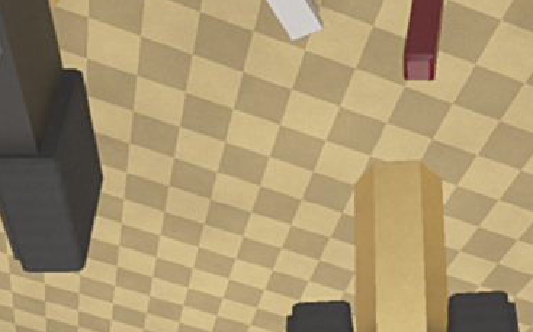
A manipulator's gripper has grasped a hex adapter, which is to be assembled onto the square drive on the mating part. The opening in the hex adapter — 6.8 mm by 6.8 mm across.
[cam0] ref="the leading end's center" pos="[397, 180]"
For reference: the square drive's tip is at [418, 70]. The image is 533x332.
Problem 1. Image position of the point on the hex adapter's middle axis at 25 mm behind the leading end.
[401, 318]
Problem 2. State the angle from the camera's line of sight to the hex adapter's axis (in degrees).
61°
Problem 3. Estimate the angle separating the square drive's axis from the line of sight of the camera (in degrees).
38°
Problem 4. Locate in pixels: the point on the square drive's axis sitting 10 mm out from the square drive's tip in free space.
[413, 104]
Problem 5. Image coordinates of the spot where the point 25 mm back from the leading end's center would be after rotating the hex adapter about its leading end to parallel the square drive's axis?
[379, 298]
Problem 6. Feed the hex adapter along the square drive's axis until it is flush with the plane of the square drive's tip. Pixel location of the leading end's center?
[417, 52]
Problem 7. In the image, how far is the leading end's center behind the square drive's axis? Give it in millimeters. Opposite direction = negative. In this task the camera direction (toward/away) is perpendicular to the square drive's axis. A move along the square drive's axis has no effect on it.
-4
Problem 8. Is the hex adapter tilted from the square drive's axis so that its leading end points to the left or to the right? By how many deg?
Left, 9°
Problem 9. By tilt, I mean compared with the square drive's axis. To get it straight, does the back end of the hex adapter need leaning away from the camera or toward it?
Toward the camera
